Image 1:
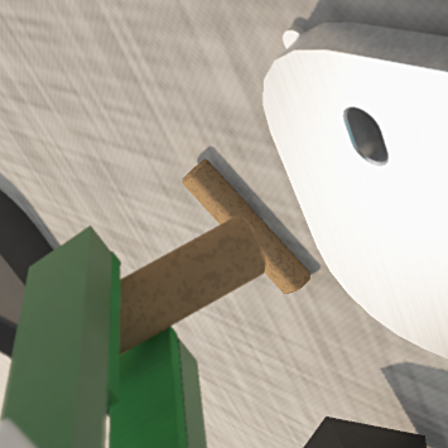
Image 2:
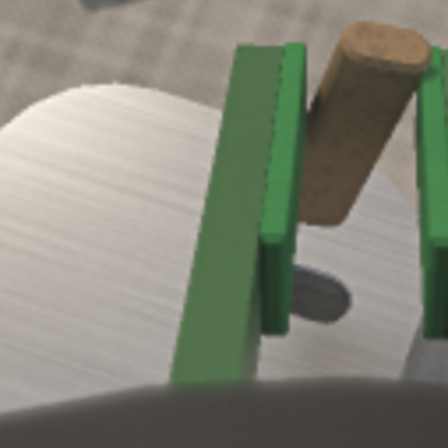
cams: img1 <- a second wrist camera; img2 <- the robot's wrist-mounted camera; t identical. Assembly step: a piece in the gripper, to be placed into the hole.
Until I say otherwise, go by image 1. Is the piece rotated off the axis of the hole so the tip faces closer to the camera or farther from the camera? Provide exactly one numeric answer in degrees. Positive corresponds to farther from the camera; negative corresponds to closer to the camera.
1
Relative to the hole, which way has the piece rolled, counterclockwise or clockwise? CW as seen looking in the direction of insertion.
Counterclockwise
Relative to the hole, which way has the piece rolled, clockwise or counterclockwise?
Counterclockwise
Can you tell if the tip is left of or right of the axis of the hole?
Left
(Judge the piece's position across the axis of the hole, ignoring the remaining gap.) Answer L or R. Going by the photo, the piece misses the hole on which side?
L
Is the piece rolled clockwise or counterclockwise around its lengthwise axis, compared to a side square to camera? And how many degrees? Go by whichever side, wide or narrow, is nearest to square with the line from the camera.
Clockwise, 18 degrees
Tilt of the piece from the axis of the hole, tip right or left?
Right
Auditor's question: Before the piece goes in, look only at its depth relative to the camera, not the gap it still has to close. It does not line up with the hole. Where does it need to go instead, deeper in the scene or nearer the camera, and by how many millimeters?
Nearer the camera, 2 mm
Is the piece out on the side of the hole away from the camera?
Yes
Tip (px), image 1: (252, 243)
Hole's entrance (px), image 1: (365, 136)
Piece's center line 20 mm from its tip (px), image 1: (122, 315)
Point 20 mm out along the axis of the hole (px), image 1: (267, 239)
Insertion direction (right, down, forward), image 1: [0.68, -0.71, 0.18]
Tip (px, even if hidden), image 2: (308, 207)
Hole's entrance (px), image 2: (311, 295)
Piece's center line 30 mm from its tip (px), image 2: (388, 43)
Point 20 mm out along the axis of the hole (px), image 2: (306, 228)
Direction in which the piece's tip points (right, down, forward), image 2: [-0.27, 0.46, 0.85]
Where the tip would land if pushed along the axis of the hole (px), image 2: (313, 279)
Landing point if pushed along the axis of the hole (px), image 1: (355, 136)
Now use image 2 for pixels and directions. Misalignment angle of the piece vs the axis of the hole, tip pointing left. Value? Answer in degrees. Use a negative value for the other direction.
15
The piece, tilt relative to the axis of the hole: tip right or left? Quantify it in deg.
Left, 15 degrees
